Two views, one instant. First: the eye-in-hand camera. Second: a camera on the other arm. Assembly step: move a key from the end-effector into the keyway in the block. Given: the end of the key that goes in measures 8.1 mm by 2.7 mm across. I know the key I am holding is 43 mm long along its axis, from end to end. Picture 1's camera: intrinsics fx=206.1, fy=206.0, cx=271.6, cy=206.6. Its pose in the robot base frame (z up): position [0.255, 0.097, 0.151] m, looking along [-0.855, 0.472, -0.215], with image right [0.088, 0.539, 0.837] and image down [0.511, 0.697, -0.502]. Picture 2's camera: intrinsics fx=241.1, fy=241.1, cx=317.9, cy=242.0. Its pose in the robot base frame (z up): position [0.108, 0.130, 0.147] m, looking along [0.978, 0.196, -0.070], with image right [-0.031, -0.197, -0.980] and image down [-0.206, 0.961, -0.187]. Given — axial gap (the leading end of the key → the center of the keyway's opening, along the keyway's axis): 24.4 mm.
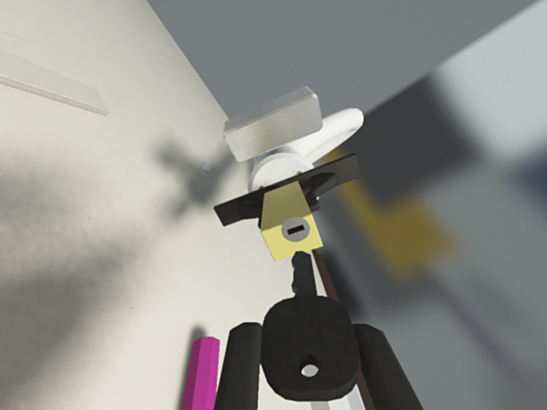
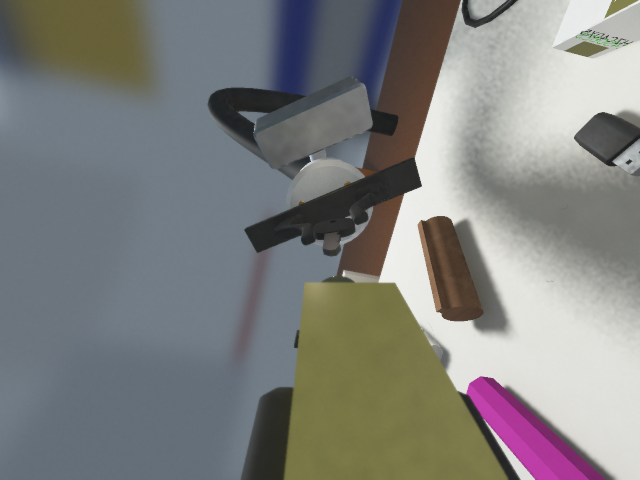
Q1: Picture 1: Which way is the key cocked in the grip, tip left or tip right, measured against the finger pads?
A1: right

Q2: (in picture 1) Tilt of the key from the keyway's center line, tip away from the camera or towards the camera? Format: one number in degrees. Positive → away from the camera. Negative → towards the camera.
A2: -1

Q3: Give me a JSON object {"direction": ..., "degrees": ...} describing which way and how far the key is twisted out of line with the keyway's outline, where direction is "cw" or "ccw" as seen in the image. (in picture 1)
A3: {"direction": "cw", "degrees": 10}

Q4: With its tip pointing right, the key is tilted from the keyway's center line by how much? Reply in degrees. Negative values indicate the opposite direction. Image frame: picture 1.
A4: 4

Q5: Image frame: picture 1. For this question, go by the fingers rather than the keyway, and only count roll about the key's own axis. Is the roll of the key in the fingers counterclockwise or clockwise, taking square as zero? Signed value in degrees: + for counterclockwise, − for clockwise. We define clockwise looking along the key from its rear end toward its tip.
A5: 13

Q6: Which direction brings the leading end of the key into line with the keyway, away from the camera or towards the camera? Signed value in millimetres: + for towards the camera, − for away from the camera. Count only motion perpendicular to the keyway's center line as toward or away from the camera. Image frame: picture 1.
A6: -3.6

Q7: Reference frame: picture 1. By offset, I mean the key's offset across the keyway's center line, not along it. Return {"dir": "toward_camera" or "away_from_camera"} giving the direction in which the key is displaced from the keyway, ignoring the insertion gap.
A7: {"dir": "toward_camera"}
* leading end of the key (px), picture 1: (299, 253)
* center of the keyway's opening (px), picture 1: (295, 229)
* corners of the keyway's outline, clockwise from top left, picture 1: (286, 229), (302, 224), (304, 229), (288, 235)
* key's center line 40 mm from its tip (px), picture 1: (310, 380)
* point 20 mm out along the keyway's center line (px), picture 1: (300, 254)
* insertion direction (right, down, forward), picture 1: [0.00, -0.39, 0.92]
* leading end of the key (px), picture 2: (332, 252)
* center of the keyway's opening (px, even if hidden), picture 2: (337, 296)
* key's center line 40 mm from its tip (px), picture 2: (334, 223)
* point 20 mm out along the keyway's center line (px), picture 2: (333, 266)
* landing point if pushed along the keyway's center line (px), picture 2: (337, 286)
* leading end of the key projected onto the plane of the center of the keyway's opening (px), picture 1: (293, 223)
